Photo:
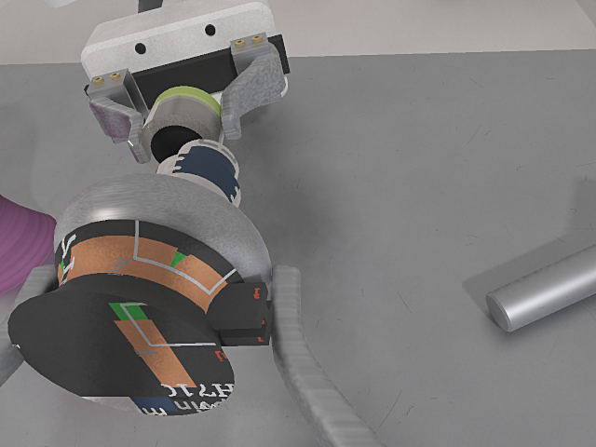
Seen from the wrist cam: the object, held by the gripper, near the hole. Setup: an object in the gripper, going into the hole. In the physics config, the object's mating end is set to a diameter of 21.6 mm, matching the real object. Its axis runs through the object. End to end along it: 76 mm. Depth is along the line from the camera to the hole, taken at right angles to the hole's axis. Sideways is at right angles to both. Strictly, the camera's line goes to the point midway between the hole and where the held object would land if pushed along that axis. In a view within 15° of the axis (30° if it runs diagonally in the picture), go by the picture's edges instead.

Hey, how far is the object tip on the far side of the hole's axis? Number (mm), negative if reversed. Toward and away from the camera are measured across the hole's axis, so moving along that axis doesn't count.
-11

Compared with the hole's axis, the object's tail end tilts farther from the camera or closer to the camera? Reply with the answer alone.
farther

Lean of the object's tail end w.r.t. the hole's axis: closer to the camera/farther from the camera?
farther

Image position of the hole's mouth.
(179, 150)

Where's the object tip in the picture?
(208, 164)

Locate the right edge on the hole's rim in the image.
(207, 158)

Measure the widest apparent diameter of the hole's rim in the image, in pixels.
59

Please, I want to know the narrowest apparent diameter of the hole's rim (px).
46

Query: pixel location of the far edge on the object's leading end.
(202, 185)

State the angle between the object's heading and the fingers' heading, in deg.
6

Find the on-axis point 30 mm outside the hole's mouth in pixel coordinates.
(163, 200)

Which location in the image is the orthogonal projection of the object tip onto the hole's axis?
(170, 178)

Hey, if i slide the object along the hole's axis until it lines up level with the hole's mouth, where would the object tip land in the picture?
(215, 136)
